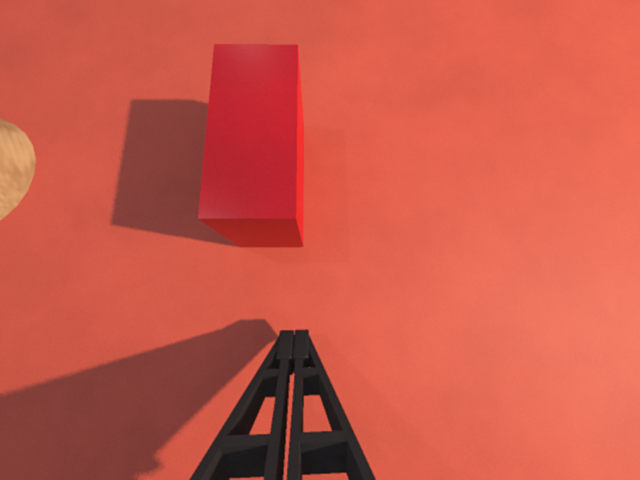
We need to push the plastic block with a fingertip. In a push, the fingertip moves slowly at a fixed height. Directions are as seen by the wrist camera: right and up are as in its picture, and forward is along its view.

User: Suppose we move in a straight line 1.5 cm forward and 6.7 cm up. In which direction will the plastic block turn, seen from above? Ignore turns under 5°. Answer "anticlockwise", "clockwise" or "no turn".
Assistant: anticlockwise

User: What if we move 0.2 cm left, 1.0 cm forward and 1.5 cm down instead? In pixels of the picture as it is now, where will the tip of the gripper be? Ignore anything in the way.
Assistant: (292, 361)

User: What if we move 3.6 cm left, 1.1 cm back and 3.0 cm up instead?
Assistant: (201, 272)

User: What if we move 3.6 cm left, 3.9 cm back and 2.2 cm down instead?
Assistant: (162, 460)
